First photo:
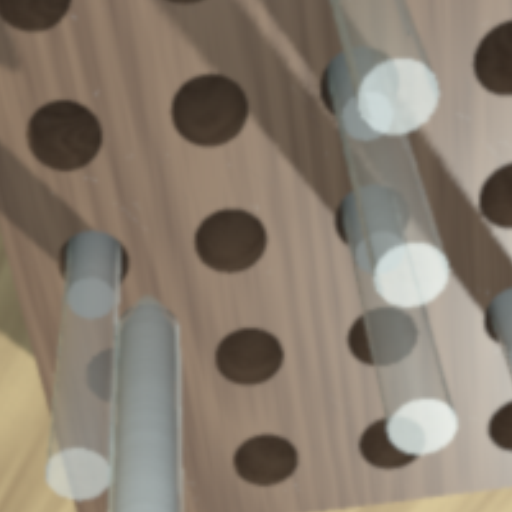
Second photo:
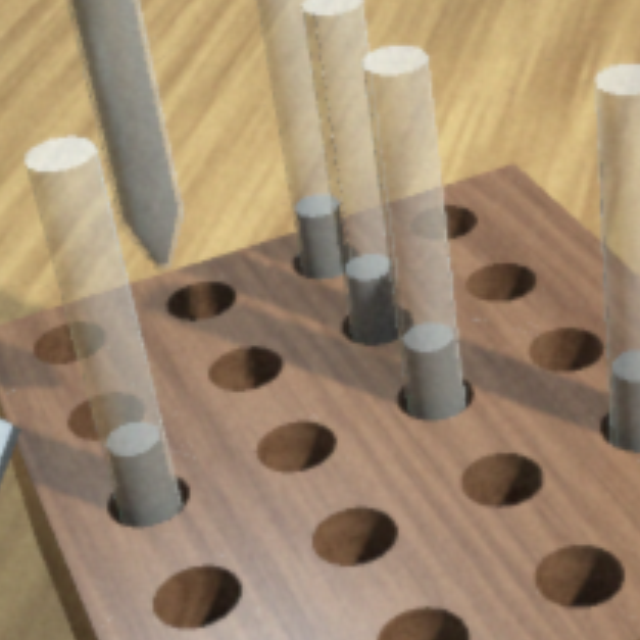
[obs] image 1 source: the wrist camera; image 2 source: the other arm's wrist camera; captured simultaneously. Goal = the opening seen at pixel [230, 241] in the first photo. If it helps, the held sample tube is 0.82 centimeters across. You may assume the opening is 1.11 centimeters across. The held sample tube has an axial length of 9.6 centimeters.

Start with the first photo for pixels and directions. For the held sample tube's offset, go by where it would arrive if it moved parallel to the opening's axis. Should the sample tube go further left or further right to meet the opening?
right

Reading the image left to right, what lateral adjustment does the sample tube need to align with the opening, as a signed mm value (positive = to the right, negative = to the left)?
+12.0 mm

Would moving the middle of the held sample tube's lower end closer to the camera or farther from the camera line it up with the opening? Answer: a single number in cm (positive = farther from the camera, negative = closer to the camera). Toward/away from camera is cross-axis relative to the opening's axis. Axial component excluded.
0.74
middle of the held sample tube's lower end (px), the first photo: x=148, y=301
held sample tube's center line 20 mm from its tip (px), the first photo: x=147, y=386
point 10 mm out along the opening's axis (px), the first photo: x=233, y=274
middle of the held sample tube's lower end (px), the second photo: x=162, y=266
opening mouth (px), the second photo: x=296, y=446
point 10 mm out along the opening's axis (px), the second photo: x=285, y=388
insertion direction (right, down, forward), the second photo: [0.07, 0.82, 0.56]
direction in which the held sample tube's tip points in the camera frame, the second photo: [0.07, 0.82, 0.56]
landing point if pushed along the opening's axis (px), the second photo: x=201, y=438
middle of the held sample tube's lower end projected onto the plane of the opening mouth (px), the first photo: x=149, y=201

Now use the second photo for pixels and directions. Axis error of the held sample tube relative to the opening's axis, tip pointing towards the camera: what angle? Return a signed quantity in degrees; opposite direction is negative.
0

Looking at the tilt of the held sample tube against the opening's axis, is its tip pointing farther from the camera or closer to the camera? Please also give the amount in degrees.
0 degrees
